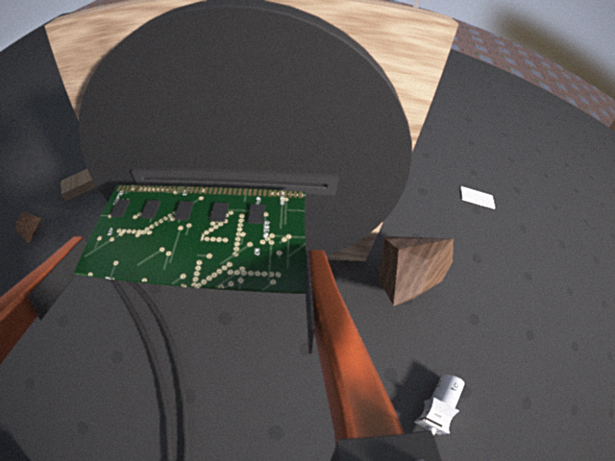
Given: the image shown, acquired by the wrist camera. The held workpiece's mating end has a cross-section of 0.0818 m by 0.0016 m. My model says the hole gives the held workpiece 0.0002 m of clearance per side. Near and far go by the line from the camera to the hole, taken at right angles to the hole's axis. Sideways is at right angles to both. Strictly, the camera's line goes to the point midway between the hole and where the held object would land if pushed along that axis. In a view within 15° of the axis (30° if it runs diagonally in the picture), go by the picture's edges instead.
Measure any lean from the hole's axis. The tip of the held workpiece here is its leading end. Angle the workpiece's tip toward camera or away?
toward

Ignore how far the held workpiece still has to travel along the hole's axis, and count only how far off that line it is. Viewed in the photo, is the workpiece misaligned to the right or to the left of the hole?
Left

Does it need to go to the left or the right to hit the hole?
right

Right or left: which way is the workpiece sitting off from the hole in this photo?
left
